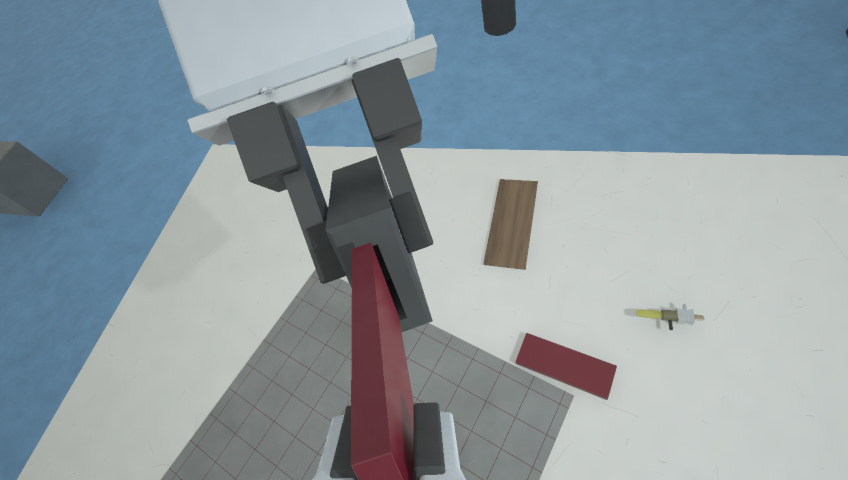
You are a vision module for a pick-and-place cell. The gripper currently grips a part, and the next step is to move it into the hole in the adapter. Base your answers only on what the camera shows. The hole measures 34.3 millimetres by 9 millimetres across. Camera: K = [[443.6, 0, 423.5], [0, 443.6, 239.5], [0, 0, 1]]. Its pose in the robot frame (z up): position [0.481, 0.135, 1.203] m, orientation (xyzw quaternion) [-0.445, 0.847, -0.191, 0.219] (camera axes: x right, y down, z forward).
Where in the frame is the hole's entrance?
[381, 286]
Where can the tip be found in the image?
[376, 284]
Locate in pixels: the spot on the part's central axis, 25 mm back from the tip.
[380, 323]
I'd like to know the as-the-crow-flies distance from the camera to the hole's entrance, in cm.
17.0 cm
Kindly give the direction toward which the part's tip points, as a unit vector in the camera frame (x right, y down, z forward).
[-0.15, -0.39, 0.91]
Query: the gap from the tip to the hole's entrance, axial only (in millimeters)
8.6 mm
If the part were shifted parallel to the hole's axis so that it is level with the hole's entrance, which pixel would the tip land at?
[375, 273]
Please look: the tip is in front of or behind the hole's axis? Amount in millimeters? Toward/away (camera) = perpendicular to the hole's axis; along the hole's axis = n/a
In front, 6.1 mm
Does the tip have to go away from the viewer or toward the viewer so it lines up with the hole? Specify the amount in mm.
Away, 6.1 mm
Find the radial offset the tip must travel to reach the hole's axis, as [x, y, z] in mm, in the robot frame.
[-3.2, 0.6, -5.5]
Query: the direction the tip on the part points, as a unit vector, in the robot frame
[0.83, -0.20, -0.53]
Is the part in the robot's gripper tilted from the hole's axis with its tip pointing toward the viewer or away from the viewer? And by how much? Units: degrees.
Away, 1°
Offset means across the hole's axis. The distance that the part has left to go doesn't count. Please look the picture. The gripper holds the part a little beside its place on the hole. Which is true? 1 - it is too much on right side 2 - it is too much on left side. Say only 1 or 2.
2
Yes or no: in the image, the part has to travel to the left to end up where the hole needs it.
No
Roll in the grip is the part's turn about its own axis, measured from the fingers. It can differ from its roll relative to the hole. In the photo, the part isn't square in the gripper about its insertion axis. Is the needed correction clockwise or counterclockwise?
Clockwise
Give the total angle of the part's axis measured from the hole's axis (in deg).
1°
